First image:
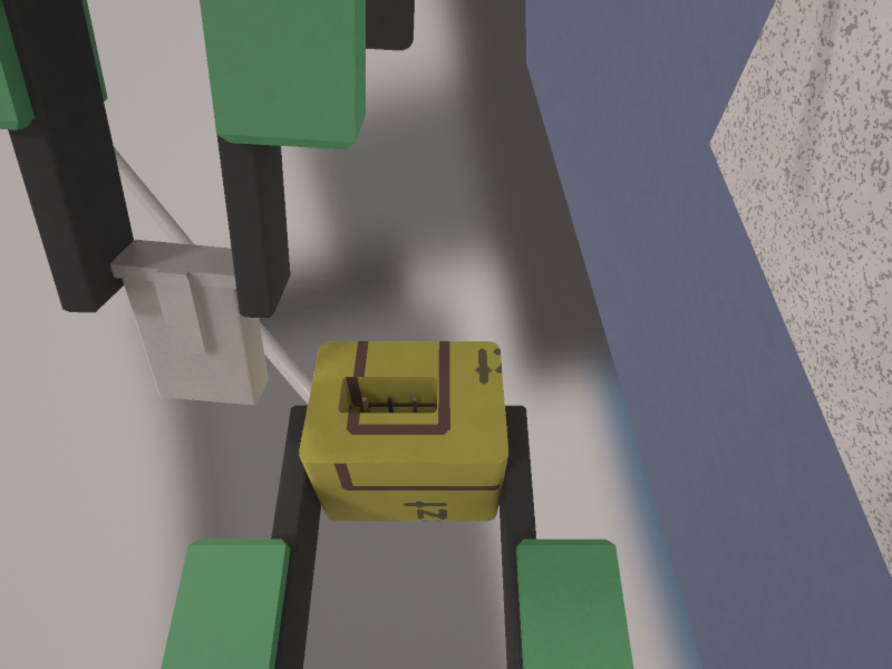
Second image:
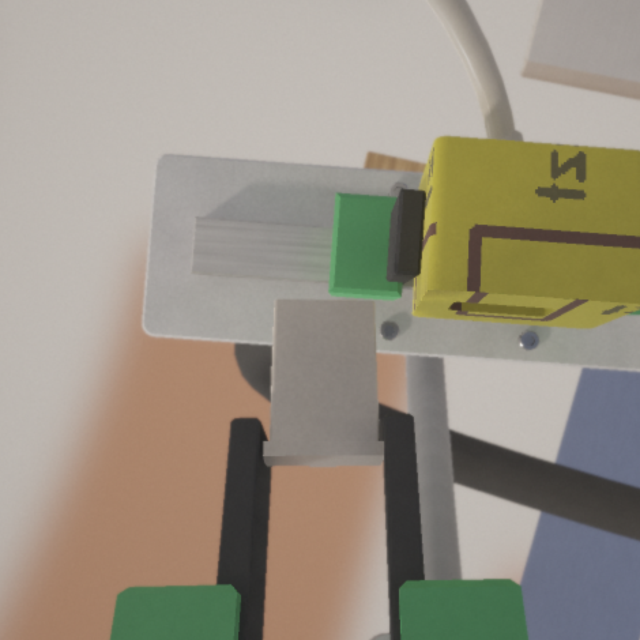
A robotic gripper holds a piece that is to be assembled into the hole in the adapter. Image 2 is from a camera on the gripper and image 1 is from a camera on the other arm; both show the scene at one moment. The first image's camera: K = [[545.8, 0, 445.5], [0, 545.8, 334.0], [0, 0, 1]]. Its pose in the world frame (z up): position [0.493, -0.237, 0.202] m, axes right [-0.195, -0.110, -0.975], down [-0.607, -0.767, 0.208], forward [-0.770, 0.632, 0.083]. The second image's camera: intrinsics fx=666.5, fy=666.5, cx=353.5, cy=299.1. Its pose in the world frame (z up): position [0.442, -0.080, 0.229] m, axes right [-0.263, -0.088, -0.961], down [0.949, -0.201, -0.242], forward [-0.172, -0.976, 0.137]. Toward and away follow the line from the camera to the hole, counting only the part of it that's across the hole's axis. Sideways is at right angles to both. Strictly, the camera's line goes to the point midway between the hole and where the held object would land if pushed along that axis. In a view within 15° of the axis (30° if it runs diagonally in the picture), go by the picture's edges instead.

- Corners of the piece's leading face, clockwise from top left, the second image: (274, 297), (375, 299), (370, 316), (275, 315)
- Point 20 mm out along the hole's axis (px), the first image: (376, 314)
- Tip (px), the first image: (215, 388)
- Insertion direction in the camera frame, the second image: [0.07, -0.98, 0.20]
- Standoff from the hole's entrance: 1.8 mm
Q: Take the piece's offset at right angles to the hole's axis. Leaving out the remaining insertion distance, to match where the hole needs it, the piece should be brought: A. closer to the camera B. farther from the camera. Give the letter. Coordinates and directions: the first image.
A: A
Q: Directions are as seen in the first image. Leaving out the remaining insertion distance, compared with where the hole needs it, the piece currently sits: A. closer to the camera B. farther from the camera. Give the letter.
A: B
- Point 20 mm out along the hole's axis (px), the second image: (497, 436)
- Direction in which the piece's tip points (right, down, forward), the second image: [-0.02, -0.91, 0.42]
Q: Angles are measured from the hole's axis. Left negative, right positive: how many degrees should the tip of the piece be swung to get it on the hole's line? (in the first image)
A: 10°
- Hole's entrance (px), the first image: (388, 394)
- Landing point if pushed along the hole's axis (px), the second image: (325, 296)
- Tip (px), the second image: (324, 307)
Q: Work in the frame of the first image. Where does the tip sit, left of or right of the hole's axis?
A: Left
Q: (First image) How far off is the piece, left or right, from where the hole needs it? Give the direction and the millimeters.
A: 25.4 mm left
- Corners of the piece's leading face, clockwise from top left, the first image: (176, 370), (269, 378), (256, 406), (157, 398)
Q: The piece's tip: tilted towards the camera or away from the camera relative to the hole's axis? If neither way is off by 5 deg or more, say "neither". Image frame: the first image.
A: Towards
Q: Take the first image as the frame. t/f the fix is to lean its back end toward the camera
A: true
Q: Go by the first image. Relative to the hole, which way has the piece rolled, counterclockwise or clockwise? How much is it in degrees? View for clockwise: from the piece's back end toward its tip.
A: Clockwise, 3 deg
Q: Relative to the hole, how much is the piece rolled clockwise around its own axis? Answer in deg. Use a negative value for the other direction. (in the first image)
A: 3
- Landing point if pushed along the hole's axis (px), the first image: (218, 394)
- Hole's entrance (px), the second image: (500, 309)
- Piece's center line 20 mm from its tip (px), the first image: (191, 283)
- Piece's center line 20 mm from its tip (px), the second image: (324, 432)
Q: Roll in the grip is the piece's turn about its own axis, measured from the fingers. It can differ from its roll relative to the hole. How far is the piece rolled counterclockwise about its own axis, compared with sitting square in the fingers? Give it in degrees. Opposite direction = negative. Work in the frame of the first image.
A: -6
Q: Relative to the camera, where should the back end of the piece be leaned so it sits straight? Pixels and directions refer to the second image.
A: Away from the camera
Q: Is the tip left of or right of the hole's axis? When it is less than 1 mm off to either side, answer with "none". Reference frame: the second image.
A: Left
